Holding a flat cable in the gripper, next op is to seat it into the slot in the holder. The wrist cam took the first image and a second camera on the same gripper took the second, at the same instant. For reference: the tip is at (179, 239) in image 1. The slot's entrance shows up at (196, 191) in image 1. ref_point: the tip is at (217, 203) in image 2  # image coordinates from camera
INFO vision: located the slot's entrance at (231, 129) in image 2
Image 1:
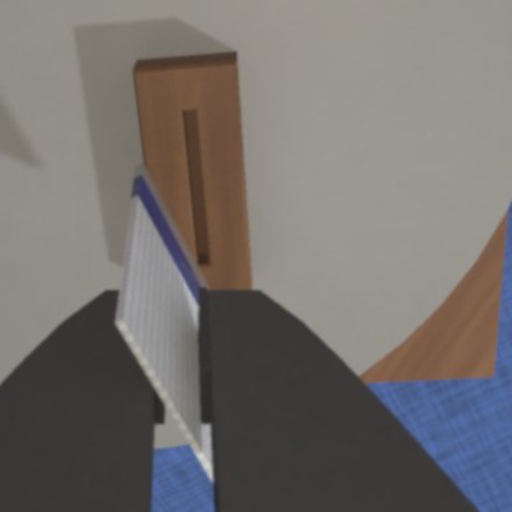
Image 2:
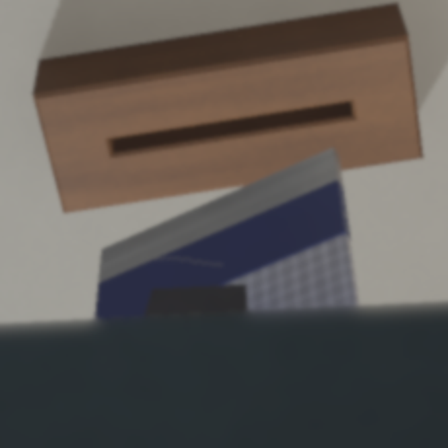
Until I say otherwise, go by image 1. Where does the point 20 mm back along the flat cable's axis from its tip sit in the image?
(178, 320)
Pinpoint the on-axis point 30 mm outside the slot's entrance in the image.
(183, 289)
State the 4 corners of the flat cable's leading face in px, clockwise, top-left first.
(135, 166), (143, 162), (219, 306), (212, 308)
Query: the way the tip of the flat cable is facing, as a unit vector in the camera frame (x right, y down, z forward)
[0.00, -0.48, 0.88]
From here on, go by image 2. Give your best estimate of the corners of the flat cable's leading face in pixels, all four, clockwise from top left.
(101, 248), (333, 147), (339, 156), (107, 257)
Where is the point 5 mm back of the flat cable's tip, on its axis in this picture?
(218, 245)
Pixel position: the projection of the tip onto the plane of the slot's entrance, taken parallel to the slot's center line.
(213, 116)
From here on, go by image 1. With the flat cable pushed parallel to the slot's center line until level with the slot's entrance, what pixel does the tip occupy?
(185, 202)
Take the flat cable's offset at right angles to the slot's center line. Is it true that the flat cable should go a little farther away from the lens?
No
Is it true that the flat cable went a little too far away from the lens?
Yes
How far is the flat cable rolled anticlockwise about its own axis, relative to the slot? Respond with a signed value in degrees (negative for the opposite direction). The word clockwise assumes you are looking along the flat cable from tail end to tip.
20
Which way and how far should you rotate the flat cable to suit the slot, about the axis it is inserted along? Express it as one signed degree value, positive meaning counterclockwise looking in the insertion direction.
-20°
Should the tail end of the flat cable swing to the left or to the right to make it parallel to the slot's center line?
Left
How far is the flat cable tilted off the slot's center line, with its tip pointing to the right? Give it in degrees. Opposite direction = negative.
-4
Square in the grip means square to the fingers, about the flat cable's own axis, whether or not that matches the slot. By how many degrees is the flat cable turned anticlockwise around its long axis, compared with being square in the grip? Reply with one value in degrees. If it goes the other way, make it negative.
26
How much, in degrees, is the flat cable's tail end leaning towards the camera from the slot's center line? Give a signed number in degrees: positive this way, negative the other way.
-1
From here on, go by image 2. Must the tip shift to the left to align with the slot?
No
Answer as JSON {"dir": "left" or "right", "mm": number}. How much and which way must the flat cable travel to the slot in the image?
{"dir": "right", "mm": 1.6}
